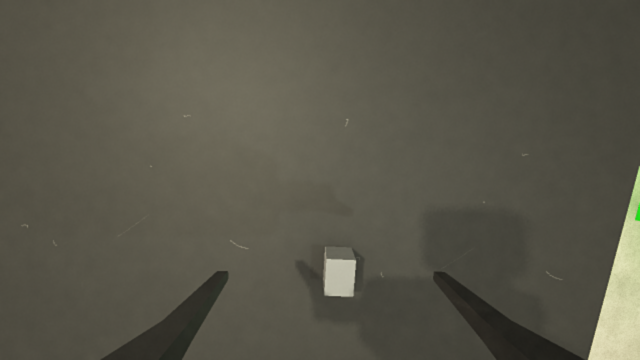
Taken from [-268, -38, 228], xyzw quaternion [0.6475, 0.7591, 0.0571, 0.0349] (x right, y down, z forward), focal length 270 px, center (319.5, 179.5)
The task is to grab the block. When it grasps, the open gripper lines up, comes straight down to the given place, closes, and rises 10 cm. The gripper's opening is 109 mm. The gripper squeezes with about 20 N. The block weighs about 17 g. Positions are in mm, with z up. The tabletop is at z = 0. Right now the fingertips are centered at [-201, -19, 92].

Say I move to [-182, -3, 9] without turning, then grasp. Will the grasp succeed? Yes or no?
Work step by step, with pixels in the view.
Open fingertips: [275, 251] and [403, 252]
Their height above the table: 9 mm
Way in: clear.
The fingers overlap it by 17 mm from their tips.
Width at the pads: 22 mm
Once gripped, the pads press on it head-on.
Weight: about 17 g
Center of mass: [338, 270], 15 mm horizontally from the middle of where it's gripped
The pads can hold that.
Answer: Yes
